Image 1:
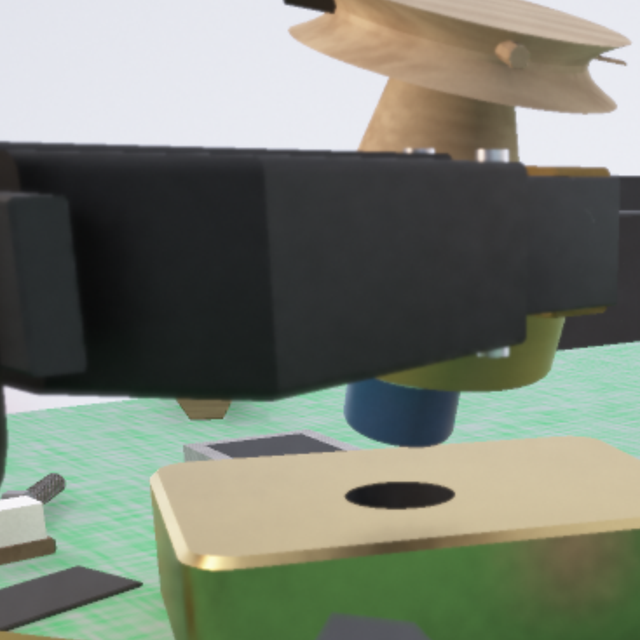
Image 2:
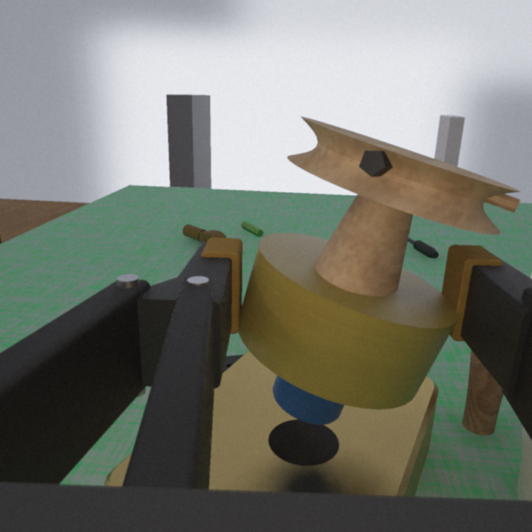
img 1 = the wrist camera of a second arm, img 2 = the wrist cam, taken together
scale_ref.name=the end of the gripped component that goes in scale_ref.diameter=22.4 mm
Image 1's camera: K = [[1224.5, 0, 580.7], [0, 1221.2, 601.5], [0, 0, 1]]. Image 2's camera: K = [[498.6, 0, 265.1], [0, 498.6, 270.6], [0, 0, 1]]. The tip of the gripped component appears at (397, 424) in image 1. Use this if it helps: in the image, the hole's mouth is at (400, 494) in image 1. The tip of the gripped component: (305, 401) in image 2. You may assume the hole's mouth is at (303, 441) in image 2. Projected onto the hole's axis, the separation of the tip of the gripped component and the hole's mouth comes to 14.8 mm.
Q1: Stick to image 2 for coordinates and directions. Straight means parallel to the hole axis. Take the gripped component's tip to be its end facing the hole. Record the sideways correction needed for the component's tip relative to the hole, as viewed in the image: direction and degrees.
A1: Right, 16°

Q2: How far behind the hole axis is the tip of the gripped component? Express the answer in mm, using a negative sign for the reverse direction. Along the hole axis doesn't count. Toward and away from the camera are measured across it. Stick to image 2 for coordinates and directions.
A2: 0
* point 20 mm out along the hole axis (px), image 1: (397, 398)
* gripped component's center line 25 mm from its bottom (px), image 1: (417, 306)
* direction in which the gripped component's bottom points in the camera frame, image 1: [-0.22, 0.84, 0.50]
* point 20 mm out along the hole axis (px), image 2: (306, 387)
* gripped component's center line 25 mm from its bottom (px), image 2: (333, 332)
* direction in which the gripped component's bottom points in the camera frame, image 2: [-0.30, 0.90, 0.33]
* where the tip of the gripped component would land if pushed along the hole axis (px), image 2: (303, 440)
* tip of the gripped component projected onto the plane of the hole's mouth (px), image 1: (400, 494)
